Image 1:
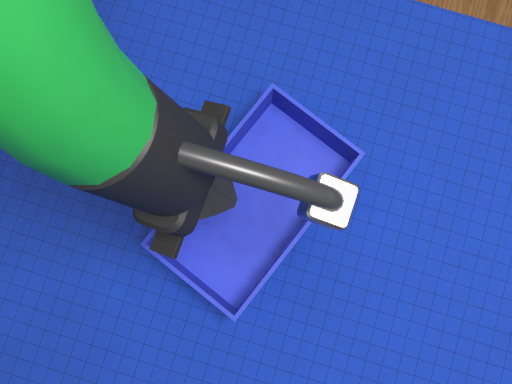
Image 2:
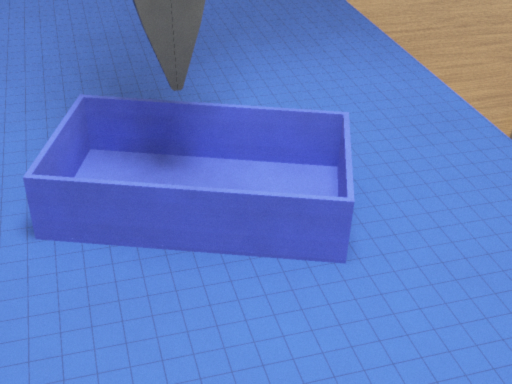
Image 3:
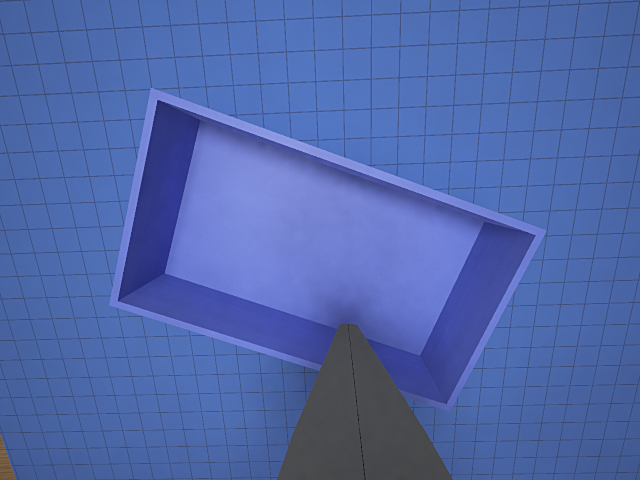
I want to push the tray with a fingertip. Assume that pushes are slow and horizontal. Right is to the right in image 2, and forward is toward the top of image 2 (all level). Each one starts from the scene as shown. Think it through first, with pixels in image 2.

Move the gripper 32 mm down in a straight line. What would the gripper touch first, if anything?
Path of the gripper's tip: (177, 90) to (178, 132)
Height above the table: 82 mm to 50 mm
Nothing is in the way.
Answer: Nothing

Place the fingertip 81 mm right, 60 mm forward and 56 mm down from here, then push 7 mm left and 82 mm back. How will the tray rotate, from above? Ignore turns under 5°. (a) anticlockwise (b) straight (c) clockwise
Center of mass: (201, 181)
Path: (289, 124) to (284, 181)
Looking along the push, its line passes 59 mm left of the center of mass.
Pushing on the left turns it clockwise.
Answer: c
